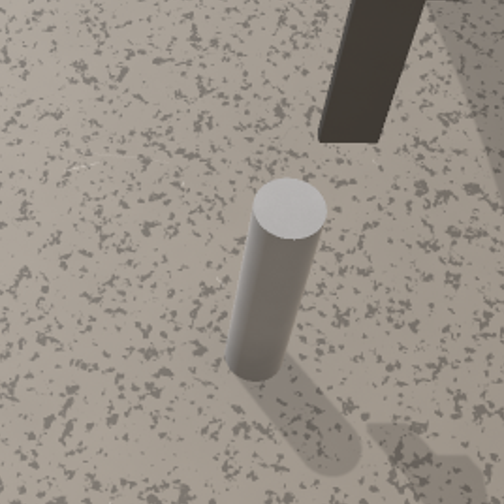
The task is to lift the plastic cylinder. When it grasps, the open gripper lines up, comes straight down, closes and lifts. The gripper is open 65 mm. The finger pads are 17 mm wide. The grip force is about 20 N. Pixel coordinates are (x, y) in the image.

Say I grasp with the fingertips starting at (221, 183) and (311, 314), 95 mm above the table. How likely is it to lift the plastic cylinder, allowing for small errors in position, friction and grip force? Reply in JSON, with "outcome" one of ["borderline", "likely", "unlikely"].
{"outcome": "likely"}
